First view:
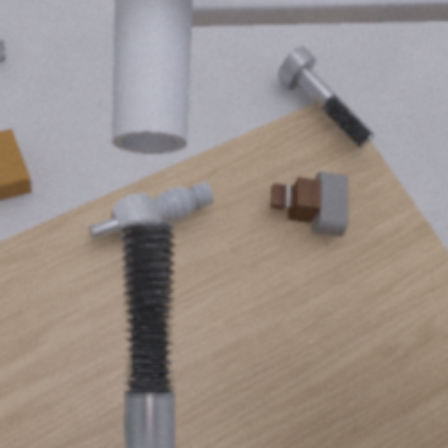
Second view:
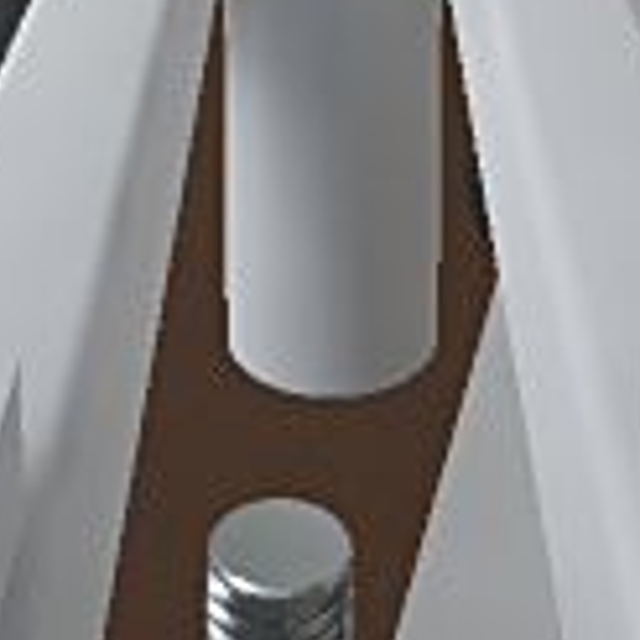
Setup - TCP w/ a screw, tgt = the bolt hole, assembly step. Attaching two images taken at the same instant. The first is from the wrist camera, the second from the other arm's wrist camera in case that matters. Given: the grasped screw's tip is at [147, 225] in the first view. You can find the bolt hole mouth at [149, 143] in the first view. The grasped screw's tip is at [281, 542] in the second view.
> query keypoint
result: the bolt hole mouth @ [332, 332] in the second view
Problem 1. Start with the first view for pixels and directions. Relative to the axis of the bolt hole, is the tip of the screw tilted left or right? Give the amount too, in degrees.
left, 2°

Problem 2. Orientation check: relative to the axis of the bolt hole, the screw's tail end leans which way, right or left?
right

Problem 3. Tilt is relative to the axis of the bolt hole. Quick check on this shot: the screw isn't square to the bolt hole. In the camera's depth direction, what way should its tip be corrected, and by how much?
Toward the camera, 2°

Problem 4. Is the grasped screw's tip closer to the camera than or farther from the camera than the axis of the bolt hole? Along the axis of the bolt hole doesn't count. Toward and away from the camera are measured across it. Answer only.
closer

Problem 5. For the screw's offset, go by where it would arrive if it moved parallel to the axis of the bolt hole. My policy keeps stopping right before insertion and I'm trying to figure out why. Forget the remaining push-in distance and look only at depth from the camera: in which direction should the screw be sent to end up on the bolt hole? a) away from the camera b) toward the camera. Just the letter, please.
a
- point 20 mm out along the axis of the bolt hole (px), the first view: [147, 238]
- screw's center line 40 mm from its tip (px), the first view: [149, 409]
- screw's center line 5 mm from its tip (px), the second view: [278, 601]
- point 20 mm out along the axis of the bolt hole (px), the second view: [332, 563]
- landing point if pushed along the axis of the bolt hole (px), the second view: [280, 335]
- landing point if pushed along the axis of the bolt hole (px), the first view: [150, 137]

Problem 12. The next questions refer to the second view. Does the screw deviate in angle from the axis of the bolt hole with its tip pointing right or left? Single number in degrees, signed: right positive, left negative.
2

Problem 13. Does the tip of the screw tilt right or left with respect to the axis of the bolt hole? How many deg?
right, 2°
